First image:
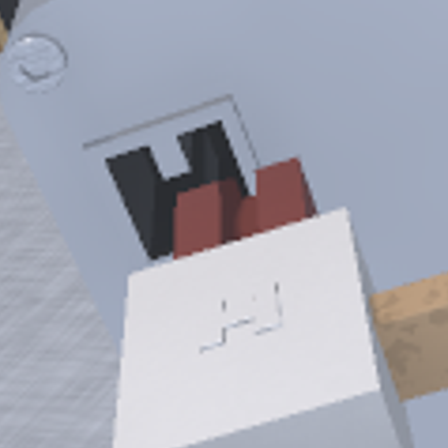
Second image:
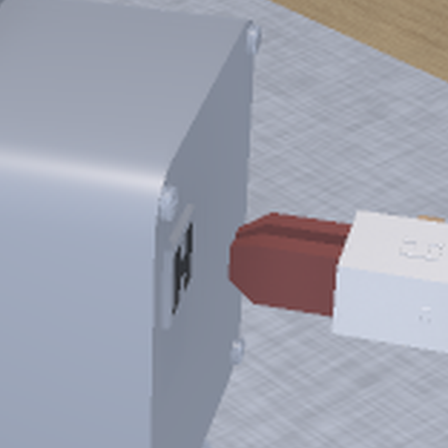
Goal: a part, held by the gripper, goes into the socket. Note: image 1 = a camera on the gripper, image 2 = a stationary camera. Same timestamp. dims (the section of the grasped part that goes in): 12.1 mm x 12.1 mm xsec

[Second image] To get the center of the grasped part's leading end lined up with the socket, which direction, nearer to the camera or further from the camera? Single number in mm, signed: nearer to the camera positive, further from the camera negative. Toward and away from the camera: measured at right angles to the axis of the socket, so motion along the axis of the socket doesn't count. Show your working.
The second image: tip at [233, 253], socket at [182, 266]
The first image: tip at [255, 204], socket at [184, 192]
Let g be the gap along the axis, d the offset away from the second image's camera, and s the offset downward in the second image
s ≈ -3.9 mm
In the second image it looks 8.5 mm out along the axis: 0.98 g + 0.2 d = 8.5
In the first image it looks 7.1 mm across the axis (right is positive): 0.98 d - 0.19 s = 7.1
Solving: g = 7.3 mm, d = 6.5 mm
Final answer: +6.5

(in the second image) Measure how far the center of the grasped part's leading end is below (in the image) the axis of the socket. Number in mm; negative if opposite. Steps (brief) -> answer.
Tip at [233, 253], socket at [182, 266]
Gap along the axis ≈ 7.4 mm
Pushed straight in, it lands at [193, 246]
Its miss has a component of 21.6 px toward the top of the picture
Scale that way ≈ 5.57 px/mm
Offset = 21.6 / 5.57 = 3.9 mm
Final answer: -3.9
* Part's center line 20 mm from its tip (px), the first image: [262, 307]
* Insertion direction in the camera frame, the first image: [-0.05, -0.47, 0.88]
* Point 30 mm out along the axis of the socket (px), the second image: [352, 294]
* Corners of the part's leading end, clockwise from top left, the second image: [238, 227], [237, 259], [228, 279], [229, 246]
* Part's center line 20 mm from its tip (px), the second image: [345, 270]
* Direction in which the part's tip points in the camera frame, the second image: [-0.93, -0.15, 0.33]
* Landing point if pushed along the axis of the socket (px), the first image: [253, 172]
